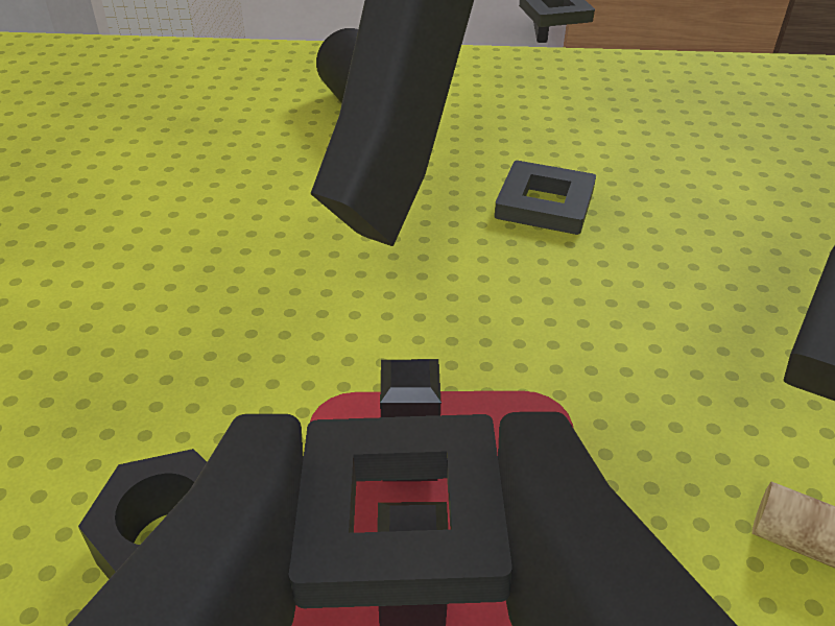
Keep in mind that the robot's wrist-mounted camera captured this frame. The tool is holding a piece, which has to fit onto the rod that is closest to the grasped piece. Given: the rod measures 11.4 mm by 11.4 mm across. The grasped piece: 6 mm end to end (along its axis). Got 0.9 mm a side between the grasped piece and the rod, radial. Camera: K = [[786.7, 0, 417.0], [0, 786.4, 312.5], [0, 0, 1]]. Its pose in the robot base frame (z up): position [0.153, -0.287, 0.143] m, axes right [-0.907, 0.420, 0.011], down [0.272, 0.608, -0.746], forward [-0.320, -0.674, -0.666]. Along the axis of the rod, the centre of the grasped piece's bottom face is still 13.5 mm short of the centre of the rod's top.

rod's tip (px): (413, 525)
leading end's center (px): (401, 517)
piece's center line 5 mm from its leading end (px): (400, 494)
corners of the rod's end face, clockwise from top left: (389, 505), (435, 504), (437, 545), (389, 546)
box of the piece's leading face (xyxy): [293, 440, 511, 610]
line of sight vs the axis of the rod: 33 degrees
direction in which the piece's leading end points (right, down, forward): [0.03, 0.79, 0.62]
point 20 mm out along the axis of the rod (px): (414, 445)
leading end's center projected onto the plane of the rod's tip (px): (402, 568)
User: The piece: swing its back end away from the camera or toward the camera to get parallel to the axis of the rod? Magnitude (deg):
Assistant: toward, 4 degrees
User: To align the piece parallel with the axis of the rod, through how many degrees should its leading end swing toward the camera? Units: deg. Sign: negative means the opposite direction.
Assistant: -4
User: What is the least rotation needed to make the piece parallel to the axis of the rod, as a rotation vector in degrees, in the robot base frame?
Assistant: [-4, -1, 0]
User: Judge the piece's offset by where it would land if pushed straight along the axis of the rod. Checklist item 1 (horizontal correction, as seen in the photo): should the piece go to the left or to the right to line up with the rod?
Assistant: Right
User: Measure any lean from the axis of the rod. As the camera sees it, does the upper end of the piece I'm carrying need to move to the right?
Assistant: Yes
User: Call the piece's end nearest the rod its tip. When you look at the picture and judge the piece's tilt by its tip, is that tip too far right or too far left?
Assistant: The tip is too far right.
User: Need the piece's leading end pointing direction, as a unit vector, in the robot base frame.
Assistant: [-0.01, 0.07, -1.00]
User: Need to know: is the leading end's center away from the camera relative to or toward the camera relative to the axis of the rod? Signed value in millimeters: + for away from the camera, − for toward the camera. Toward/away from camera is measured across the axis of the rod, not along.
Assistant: -8
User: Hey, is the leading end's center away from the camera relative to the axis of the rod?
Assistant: no
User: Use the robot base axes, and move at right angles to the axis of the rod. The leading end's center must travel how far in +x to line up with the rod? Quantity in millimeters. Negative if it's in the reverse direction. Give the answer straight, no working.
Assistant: -5
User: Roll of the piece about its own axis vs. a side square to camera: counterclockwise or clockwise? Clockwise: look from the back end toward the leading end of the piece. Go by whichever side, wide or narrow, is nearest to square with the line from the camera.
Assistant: clockwise
